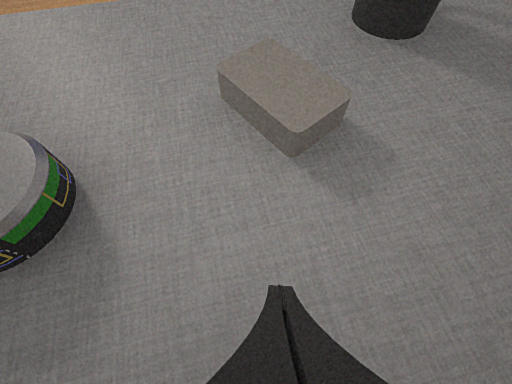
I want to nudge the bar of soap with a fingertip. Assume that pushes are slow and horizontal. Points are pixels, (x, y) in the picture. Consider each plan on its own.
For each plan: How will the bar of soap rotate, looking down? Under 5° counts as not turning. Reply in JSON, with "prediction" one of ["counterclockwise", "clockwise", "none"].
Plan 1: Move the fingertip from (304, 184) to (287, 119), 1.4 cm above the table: {"prediction": "none"}
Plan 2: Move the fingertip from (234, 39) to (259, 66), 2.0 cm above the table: {"prediction": "none"}
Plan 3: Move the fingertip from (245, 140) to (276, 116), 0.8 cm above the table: {"prediction": "counterclockwise"}
